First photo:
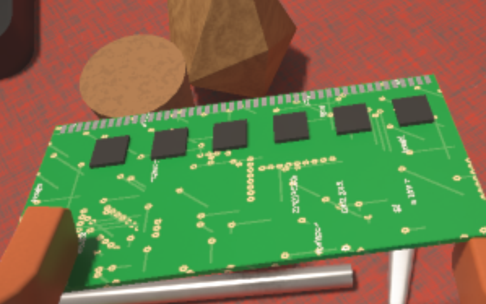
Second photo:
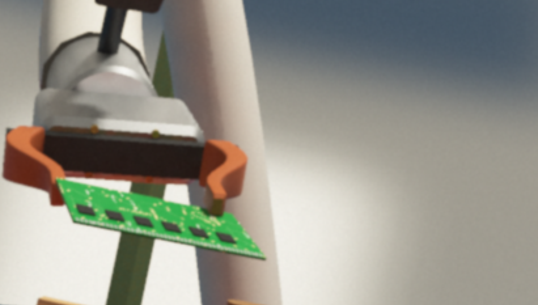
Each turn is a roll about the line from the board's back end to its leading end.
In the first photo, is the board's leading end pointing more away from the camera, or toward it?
away
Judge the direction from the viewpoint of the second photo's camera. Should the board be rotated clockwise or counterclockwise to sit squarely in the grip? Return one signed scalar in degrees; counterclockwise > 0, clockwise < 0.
10
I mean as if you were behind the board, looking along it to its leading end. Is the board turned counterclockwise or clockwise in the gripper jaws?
counterclockwise
